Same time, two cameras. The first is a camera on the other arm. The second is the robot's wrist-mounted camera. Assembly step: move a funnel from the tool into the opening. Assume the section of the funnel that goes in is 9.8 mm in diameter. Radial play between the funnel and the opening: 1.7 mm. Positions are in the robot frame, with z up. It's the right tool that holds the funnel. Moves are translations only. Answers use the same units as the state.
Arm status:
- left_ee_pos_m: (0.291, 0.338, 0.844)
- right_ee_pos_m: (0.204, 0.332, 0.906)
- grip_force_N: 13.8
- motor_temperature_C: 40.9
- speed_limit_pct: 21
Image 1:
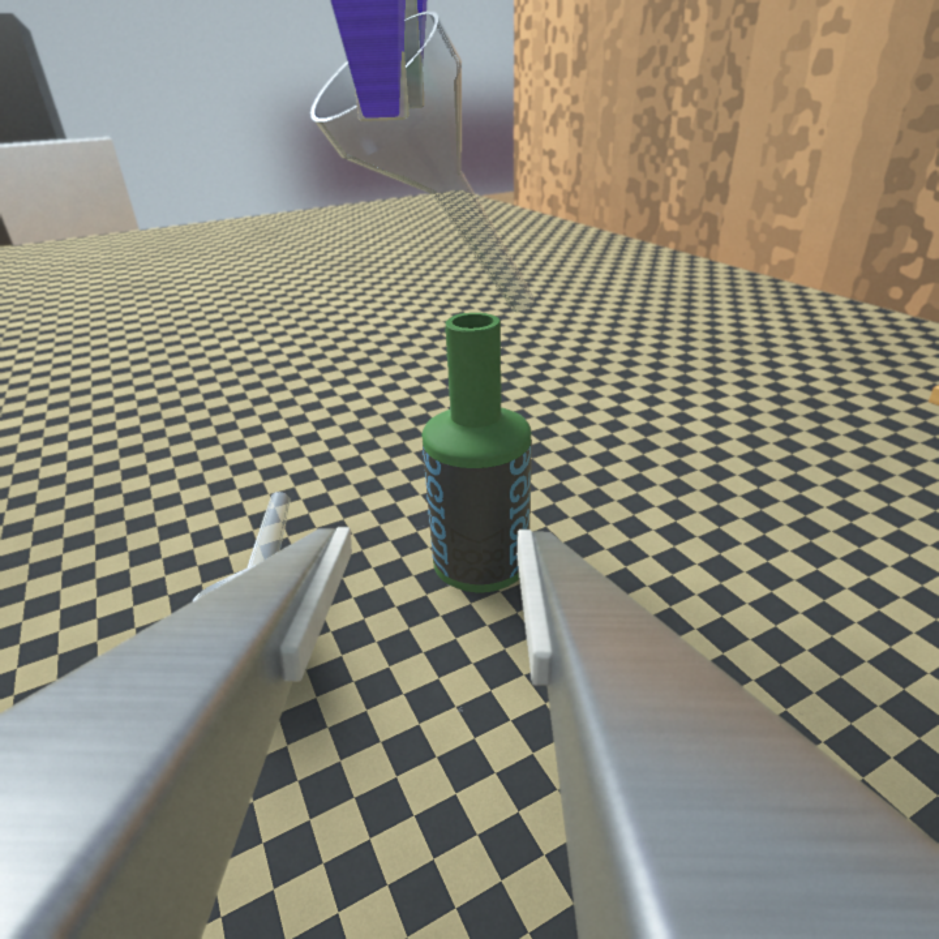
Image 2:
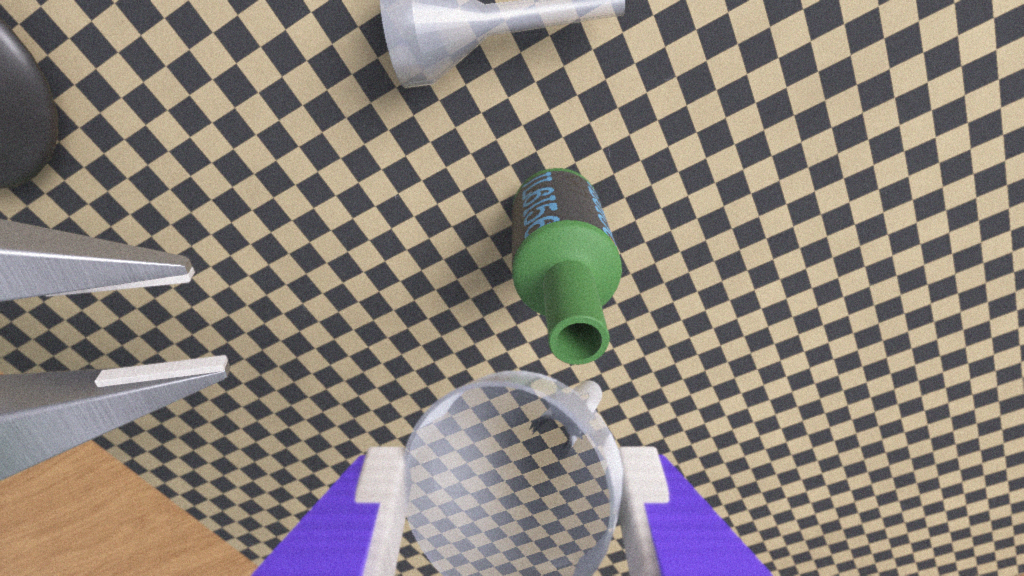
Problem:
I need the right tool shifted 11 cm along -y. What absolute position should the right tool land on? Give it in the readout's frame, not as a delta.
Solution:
(0.204, 0.222, 0.906)
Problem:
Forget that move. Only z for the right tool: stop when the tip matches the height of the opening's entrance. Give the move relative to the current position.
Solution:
(0.000, 0.000, -0.004)
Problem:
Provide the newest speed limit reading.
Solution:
21%
